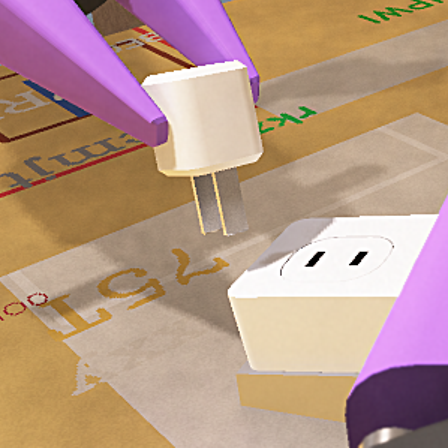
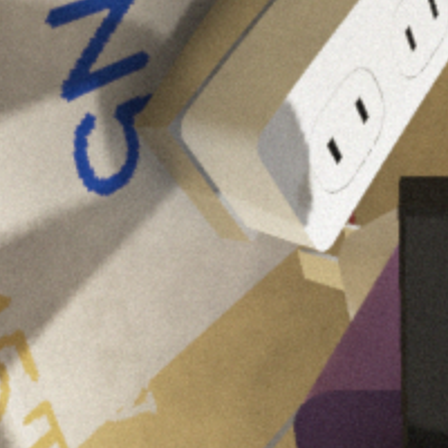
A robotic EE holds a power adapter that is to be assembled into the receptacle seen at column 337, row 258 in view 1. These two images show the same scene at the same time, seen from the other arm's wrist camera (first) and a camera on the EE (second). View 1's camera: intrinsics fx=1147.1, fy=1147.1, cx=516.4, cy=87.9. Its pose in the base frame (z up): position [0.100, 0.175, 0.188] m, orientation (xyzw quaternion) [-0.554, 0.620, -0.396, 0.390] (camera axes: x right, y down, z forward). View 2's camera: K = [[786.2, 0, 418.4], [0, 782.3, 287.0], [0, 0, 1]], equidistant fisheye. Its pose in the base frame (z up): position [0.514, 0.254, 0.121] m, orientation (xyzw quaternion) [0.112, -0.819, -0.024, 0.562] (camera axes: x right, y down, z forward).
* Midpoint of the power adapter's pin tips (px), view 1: (225, 232)
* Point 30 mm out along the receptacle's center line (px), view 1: (309, 154)
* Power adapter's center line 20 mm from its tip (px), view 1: (210, 158)
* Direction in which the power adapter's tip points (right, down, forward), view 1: [0.18, 0.98, 0.08]
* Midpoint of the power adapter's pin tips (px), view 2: (325, 250)
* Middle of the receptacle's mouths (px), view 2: (348, 130)
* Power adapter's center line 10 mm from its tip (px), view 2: (357, 259)
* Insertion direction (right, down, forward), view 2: [-0.86, -0.28, 0.42]
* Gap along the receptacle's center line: 10 mm
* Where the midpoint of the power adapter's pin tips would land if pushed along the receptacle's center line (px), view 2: (288, 238)
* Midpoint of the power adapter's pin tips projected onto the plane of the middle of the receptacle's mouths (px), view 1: (235, 265)
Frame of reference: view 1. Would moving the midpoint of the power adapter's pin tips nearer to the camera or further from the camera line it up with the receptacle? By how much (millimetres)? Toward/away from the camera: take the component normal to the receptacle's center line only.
14 mm nearer
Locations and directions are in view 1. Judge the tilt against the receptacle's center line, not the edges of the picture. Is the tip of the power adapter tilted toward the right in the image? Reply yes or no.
no
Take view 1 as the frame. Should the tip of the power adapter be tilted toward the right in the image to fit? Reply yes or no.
yes
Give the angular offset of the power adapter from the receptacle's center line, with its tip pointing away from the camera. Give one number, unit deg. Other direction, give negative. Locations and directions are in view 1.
-15
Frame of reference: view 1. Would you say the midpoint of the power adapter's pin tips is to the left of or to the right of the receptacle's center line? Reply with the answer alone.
Left
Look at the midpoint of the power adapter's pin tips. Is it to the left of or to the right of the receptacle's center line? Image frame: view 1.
Left
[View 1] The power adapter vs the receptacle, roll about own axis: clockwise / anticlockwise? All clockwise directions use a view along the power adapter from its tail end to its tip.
Clockwise
